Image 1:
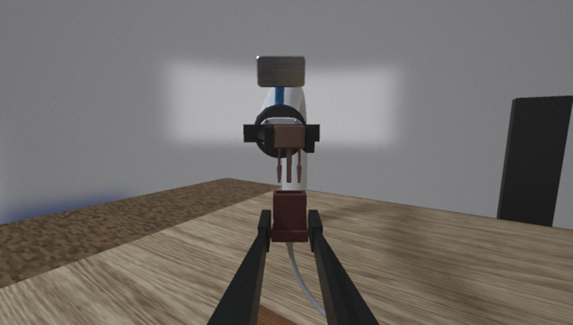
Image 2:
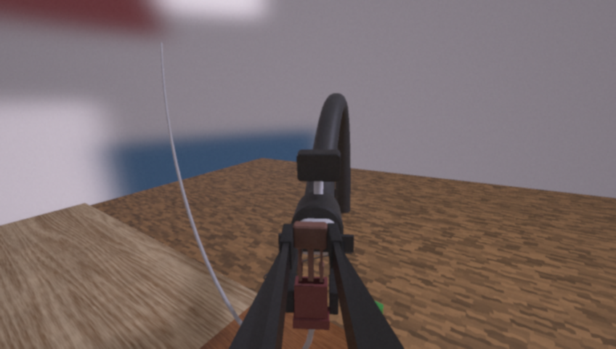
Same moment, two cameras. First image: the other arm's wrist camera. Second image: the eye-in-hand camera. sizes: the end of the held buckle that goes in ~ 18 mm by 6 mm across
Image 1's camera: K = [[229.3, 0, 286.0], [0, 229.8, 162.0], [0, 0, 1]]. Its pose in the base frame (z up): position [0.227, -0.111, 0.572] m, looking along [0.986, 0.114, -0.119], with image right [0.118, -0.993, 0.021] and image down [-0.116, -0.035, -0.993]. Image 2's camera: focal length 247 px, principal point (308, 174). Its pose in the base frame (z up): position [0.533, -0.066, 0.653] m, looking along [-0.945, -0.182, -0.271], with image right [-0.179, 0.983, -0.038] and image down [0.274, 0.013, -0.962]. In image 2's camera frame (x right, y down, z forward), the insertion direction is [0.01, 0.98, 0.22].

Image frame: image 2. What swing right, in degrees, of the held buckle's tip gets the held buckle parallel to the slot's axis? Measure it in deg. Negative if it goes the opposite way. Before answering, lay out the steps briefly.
Tip at (311, 278)
30 mm back along its center line: (310, 239)
If it were straight, that would be at (310, 238)
The difference has a component of 0.2 px left
At about 1.52 px/mm, that's 0.2 / 1.52 = 0.1 mm
Its tail end leans asin(0.1 / 30) = 0° that way
Answer: 0

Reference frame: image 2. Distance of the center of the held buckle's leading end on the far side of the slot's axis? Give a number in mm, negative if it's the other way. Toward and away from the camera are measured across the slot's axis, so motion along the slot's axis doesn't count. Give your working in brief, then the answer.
Image 2: tip at (311, 278), slot at (311, 280)
Image 1: tip at (289, 182), slot at (289, 192)
Let g be the gap along the axis, d the offset away from image 2's camera, and s the offset to the right in image 2
s ≈ 0.0 mm
In image 2 it looks 1.4 mm out along the axis: 0.81 g + 0.59 d = 1.4
In image 1 it looks 7.5 mm out along the axis: 0.95 g - 0.3 d - 0.02 s = 7.5
Solving: g = 6.0 mm, d = -5.9 mm
Answer: -5.9

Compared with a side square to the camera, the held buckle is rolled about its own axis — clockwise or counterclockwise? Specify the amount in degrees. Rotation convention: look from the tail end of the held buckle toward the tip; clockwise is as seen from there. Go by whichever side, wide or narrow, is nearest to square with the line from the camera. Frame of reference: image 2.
clockwise, 5 degrees
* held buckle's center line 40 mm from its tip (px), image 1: (289, 126)
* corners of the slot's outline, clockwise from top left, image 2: (298, 277), (324, 278), (324, 284), (297, 283)
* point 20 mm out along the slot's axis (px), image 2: (310, 255)
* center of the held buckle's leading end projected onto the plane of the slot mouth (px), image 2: (311, 286)
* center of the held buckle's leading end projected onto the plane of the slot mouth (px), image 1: (289, 189)

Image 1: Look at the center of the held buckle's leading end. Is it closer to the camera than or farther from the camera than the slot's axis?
farther
